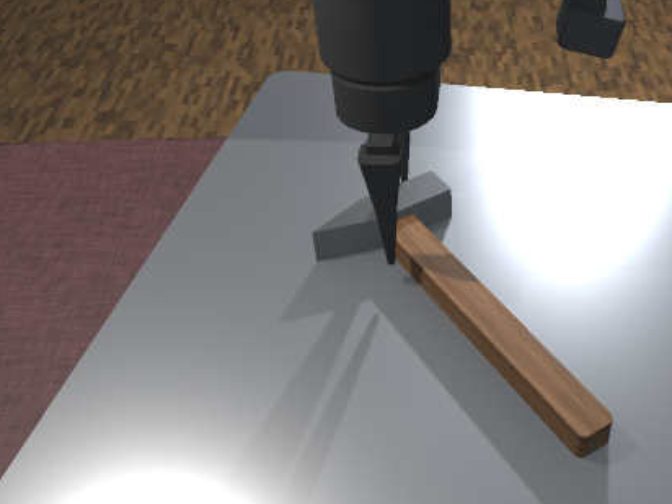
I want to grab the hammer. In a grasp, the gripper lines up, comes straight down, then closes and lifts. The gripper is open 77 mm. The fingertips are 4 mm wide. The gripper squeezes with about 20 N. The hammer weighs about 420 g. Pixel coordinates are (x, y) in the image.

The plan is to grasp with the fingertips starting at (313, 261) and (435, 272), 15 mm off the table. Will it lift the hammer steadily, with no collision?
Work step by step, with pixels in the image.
Way in: a finger hits the hammer at (434, 269).
Answer: No.
